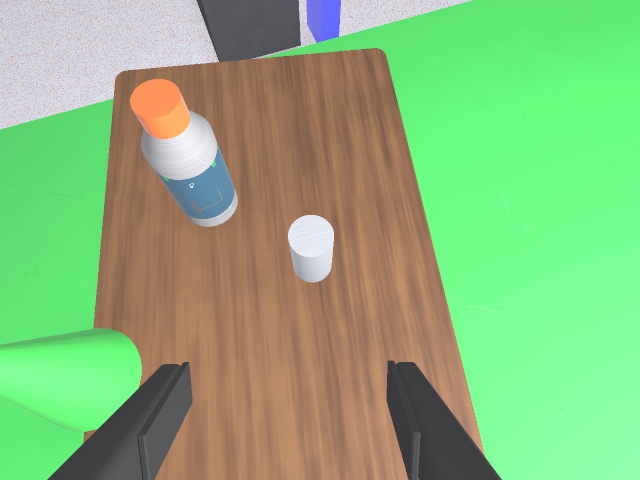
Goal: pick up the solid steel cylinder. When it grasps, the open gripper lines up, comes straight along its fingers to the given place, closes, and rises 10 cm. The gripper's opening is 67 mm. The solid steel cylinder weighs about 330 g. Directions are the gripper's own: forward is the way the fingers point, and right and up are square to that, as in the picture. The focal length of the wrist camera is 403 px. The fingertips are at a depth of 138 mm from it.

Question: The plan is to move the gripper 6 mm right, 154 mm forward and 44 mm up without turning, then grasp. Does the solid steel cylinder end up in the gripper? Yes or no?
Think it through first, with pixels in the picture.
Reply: Open fingertips: (262, 198) and (359, 197)
Their height above the table: 58 mm
Way in: clear.
Between the pads: nothing. They close 3 mm to the side of it.
Answer: No

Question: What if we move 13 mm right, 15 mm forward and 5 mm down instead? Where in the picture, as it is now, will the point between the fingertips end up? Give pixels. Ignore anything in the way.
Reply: (327, 370)
